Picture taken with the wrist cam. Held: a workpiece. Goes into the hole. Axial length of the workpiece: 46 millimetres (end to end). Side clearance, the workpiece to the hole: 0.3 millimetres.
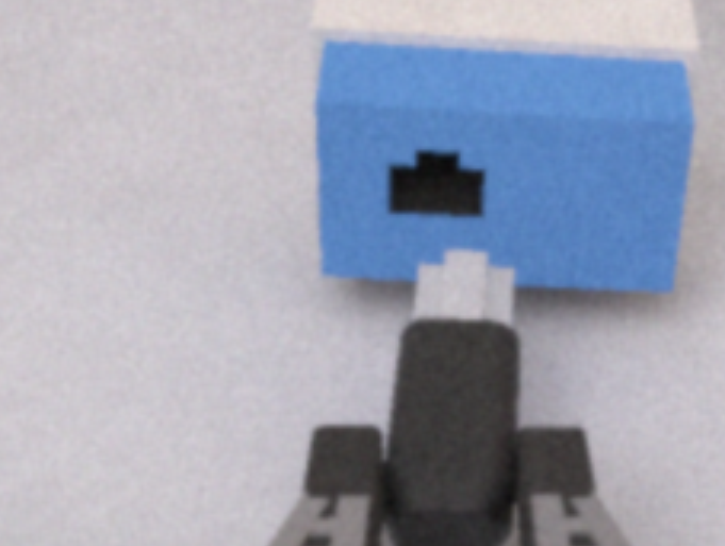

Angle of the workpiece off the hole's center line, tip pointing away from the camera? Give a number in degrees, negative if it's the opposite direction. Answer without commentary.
-1
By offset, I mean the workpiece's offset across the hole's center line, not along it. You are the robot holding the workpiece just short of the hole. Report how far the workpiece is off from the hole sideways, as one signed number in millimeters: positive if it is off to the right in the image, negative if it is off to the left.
+4 mm
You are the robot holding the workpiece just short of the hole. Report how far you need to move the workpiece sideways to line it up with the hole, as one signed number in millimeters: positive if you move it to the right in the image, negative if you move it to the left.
-4 mm
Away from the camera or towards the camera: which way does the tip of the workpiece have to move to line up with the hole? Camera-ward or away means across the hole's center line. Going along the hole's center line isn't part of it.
Towards
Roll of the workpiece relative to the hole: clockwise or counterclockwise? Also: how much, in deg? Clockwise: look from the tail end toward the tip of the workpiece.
Counterclockwise, 2°
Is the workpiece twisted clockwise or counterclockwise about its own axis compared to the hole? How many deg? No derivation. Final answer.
Counterclockwise, 2°
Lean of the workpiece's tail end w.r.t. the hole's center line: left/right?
Left
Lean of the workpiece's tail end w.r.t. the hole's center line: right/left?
Left
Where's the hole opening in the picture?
(436, 191)
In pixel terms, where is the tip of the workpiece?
(466, 286)
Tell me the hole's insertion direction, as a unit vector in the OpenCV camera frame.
[-0.05, -0.70, 0.71]
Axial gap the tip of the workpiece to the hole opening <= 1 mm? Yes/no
No
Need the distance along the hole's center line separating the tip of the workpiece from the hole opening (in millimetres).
12 mm
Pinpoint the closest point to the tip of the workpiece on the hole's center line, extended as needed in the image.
(433, 245)
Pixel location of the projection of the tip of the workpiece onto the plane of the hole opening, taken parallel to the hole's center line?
(468, 232)
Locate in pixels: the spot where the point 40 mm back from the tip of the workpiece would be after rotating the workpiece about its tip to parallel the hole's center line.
(461, 497)
